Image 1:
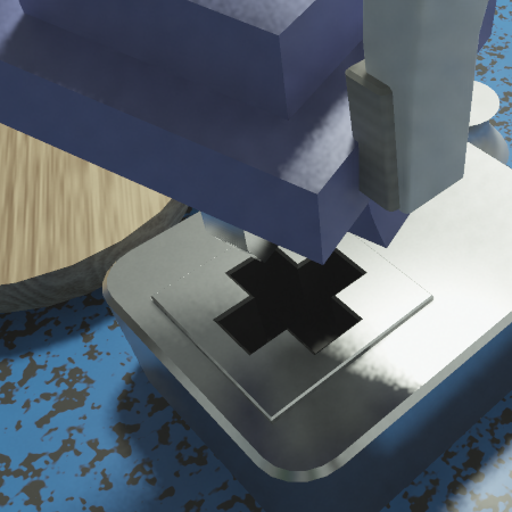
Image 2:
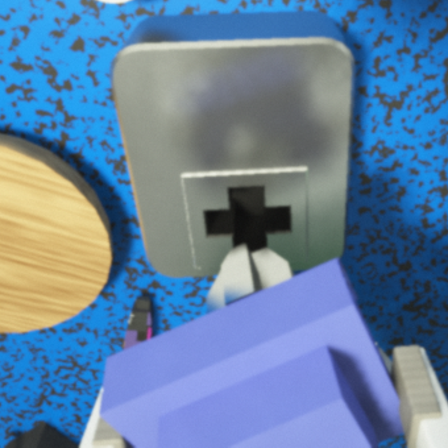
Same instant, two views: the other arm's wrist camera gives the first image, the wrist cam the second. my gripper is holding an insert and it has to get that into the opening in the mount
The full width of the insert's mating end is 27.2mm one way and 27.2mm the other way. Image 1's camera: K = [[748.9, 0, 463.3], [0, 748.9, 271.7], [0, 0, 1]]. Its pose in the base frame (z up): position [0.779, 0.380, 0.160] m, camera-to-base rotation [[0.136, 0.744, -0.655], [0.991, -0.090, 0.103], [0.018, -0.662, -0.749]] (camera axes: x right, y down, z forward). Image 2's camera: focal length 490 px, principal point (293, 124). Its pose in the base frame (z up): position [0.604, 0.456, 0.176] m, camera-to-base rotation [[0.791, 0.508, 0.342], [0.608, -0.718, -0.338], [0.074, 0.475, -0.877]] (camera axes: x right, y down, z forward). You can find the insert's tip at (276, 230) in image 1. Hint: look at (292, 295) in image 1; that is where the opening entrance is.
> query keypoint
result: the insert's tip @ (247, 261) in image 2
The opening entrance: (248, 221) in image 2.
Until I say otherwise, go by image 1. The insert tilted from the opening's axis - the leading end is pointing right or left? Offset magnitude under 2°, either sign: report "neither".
Left

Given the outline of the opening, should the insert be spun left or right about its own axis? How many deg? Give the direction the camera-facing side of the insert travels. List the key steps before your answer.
Across its leading end, its midline runs from (242, 215) to (310, 245)
Matched to the opening, that would run from (252, 207) to (301, 254)
So it's rolled about 20° right
Final answer: 20° left

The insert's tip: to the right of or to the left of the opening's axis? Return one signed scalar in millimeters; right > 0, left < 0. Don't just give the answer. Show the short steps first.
Leading end at (276, 230), opening at (292, 295)
Gap along the axis ≈ 20.2 mm
Pushed straight in, it lands at (291, 295)
Its miss has a component of 0.5 px left
Scale that way ≈ 4.71 px/mm
Offset = 0.5 / 4.71 = 0.1 mm
Final answer: -0.1

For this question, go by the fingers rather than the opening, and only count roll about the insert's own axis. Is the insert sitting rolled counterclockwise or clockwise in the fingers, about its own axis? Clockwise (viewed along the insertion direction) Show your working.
Across its leading end, its midline runs from (242, 215) to (310, 245)
Square in the fingers, that would run from (252, 207) to (301, 254)
So it's rolled about 20° counterclockwise
Final answer: Counterclockwise

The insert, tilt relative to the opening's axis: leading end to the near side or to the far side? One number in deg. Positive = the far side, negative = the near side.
7

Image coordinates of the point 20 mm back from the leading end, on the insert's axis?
(265, 158)

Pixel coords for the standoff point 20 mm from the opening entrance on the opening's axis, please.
(276, 230)

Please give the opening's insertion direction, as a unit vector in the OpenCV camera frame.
[-0.02, 0.66, 0.75]

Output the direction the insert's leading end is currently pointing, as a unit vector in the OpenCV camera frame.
[-0.10, 0.59, 0.80]

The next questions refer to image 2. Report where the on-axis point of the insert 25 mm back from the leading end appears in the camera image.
(258, 323)

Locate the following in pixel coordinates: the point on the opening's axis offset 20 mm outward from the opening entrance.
(247, 261)

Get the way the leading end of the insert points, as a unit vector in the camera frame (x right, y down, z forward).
[-0.20, -0.47, 0.86]

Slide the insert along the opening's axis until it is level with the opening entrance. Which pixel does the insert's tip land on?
(248, 222)
